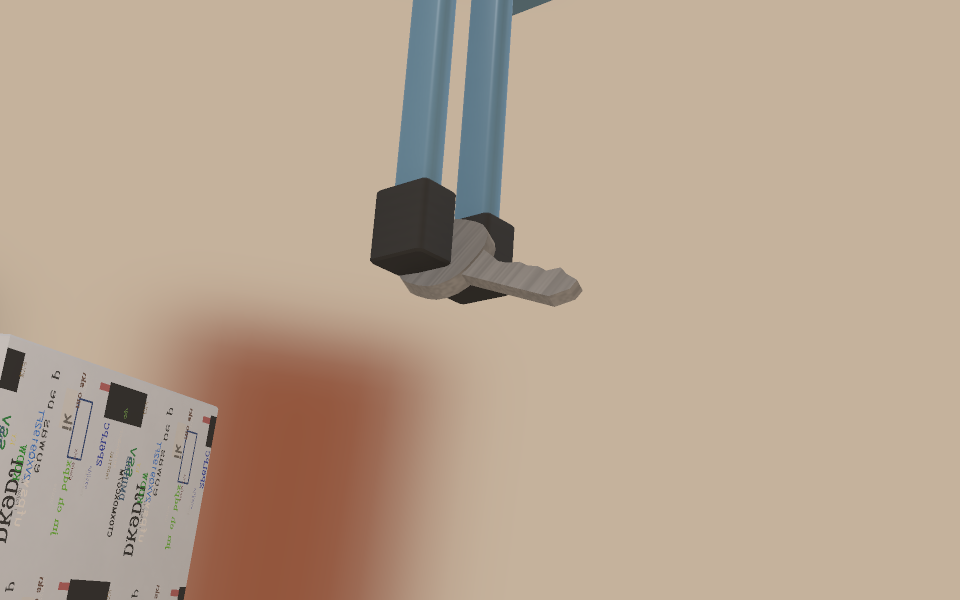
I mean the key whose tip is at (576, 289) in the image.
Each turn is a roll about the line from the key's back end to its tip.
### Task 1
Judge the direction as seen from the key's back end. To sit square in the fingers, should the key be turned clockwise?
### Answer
yes
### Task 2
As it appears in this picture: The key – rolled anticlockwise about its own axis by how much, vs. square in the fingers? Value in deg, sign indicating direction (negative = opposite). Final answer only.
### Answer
-27
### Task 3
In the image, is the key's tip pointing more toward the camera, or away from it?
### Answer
toward
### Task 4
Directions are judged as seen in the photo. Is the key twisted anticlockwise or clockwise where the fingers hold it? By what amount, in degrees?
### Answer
clockwise, 27°
